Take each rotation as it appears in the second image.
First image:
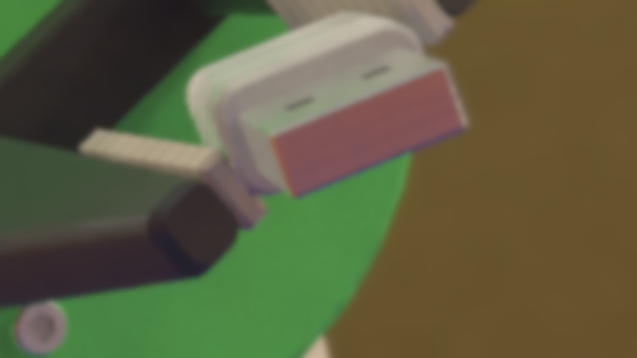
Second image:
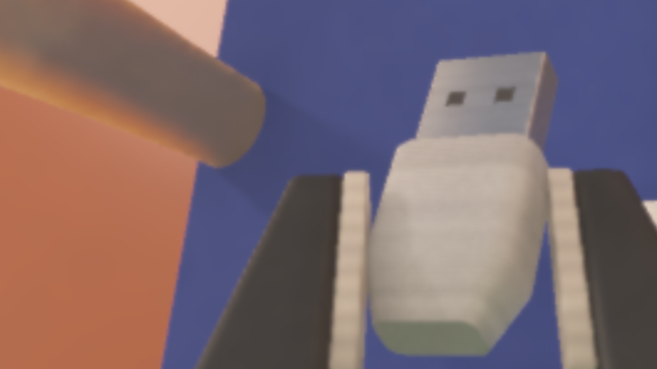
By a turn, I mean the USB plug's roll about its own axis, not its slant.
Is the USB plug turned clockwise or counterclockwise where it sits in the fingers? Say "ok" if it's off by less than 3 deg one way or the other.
Counterclockwise
